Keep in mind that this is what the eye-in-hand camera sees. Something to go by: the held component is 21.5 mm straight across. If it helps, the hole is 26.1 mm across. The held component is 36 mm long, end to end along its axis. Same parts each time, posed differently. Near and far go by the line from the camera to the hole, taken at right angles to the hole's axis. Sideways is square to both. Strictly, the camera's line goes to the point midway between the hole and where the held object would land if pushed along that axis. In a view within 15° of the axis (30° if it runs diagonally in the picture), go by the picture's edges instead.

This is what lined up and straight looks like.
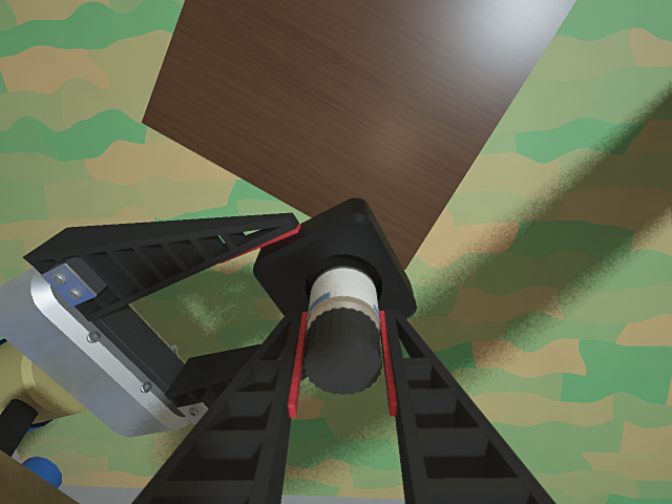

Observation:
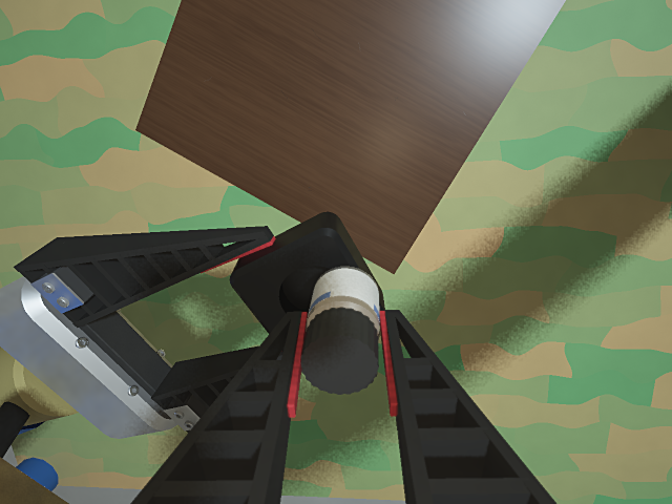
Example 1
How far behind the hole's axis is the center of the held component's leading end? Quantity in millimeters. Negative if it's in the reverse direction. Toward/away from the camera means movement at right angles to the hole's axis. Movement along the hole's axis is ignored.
-8
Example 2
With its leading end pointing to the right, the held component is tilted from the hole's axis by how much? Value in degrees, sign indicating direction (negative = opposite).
3
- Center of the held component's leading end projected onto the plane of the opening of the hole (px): (346, 280)

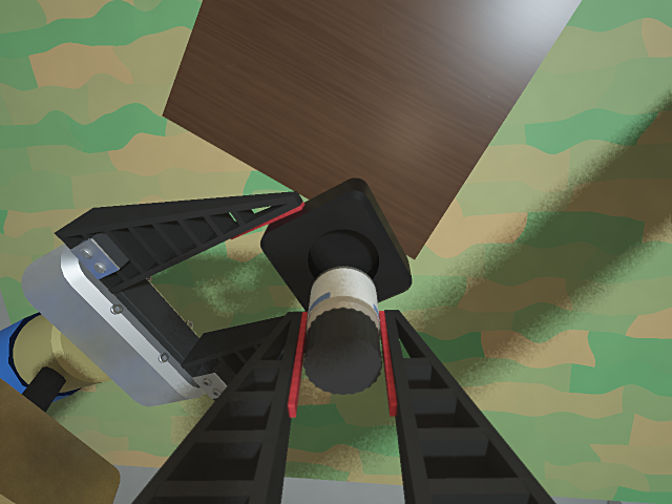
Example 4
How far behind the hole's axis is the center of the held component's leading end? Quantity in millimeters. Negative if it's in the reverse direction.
2
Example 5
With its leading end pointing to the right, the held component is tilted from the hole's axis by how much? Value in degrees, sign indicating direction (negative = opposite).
-2
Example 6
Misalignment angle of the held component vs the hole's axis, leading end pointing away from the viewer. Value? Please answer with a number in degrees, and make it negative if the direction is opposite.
1
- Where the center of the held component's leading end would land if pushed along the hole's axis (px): (345, 267)

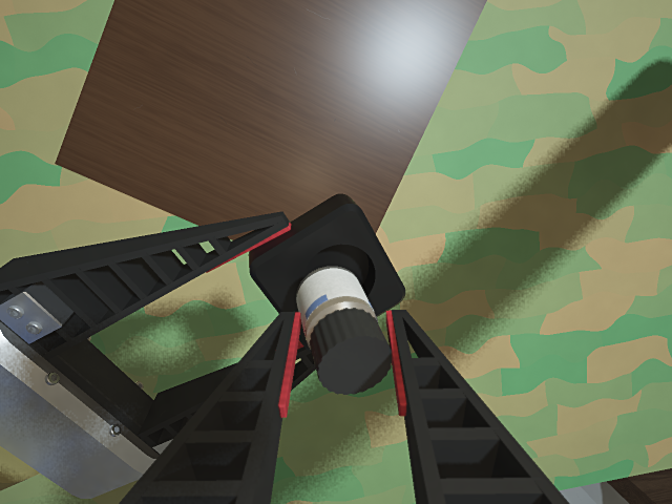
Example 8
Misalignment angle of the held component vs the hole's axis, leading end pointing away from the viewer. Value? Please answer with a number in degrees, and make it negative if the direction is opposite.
-7
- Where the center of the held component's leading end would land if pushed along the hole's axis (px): (323, 282)

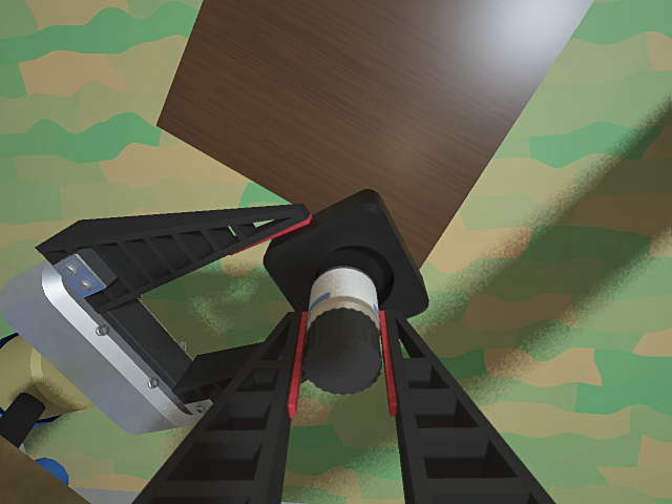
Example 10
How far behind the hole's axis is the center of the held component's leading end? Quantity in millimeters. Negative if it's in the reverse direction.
4
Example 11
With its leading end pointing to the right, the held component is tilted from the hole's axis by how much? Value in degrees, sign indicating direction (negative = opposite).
-2
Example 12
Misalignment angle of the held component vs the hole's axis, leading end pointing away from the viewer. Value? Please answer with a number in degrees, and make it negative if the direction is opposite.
-1
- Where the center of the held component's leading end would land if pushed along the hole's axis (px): (343, 290)

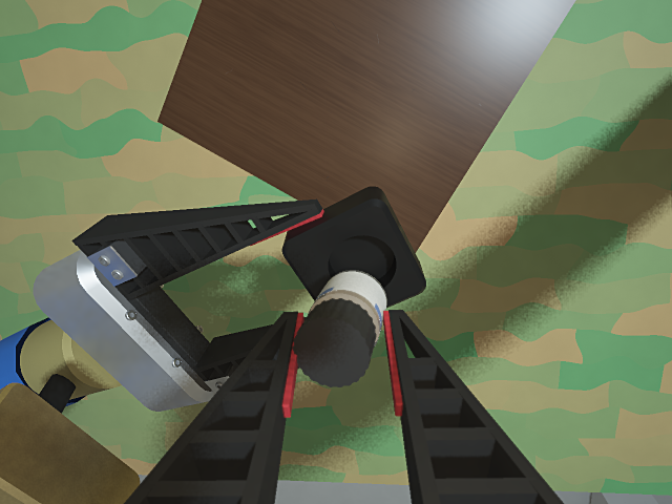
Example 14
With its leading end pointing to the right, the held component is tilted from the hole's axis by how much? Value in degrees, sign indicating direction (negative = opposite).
11
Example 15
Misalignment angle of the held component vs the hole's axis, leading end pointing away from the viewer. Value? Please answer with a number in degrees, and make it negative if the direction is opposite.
11
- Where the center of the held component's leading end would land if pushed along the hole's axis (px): (354, 266)

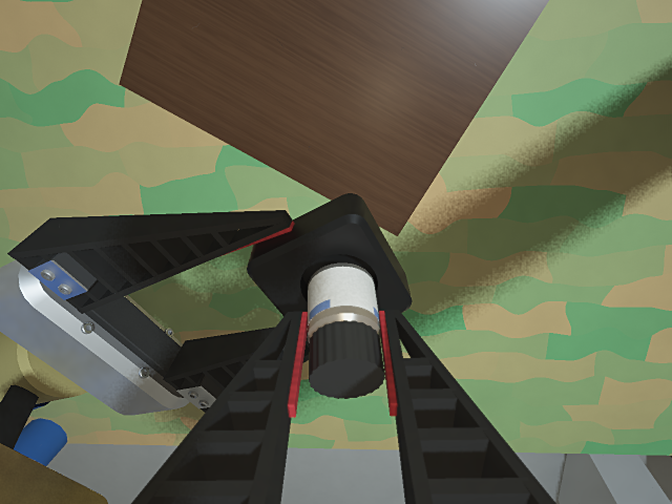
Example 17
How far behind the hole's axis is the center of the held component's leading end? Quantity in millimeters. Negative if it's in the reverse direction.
-3
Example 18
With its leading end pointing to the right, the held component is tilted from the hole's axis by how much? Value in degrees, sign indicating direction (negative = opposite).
-2
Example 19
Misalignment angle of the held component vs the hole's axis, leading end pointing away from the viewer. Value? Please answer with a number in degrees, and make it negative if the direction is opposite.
-8
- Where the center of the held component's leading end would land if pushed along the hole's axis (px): (340, 279)

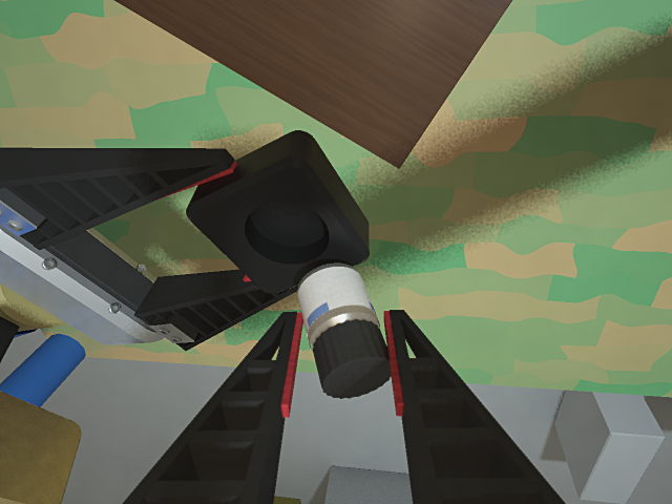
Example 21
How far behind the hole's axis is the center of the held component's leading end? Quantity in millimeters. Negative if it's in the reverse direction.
14
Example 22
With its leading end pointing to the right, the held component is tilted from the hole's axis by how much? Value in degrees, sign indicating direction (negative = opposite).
-16
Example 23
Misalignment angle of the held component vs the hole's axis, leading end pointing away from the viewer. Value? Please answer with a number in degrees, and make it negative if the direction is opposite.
4
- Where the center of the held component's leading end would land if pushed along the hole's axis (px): (329, 272)
